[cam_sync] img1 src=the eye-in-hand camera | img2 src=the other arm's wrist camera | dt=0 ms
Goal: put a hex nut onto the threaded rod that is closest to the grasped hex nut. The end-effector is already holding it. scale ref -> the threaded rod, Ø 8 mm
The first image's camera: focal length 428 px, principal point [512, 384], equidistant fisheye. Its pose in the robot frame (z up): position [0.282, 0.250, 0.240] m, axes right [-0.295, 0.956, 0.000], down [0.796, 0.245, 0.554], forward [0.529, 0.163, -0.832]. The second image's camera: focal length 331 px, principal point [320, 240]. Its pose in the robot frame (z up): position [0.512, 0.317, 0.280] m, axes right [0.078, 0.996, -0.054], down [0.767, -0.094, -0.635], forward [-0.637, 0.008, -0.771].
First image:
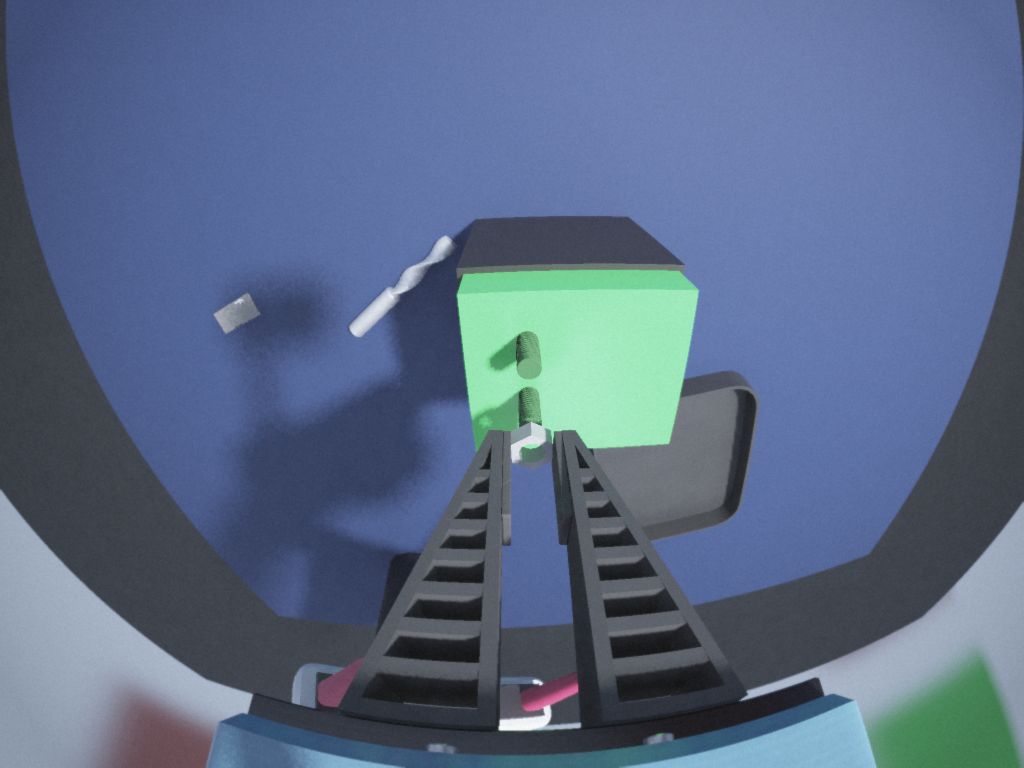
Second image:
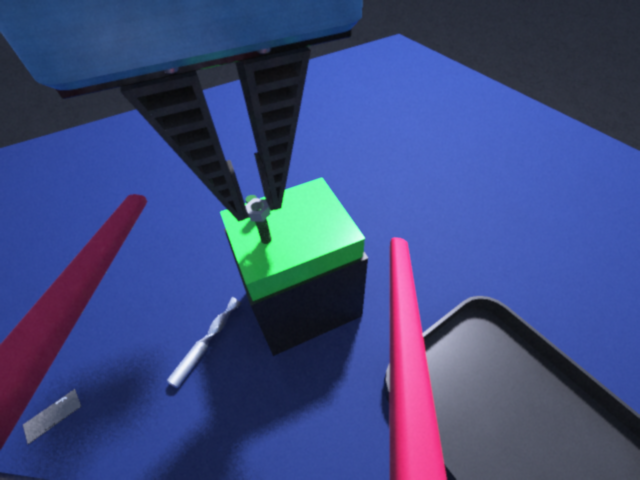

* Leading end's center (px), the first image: [531, 438]
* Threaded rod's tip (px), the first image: [530, 427]
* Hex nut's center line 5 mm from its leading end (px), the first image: [531, 449]
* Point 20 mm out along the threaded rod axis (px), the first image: [532, 469]
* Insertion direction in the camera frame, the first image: [0.00, -0.55, 0.83]
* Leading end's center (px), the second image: [259, 214]
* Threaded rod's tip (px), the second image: [261, 220]
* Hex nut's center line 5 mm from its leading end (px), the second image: [257, 208]
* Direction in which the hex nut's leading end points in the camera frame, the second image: [0.05, 0.63, 0.77]
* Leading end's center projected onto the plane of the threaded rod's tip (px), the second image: [261, 220]
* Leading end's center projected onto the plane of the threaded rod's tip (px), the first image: [530, 427]
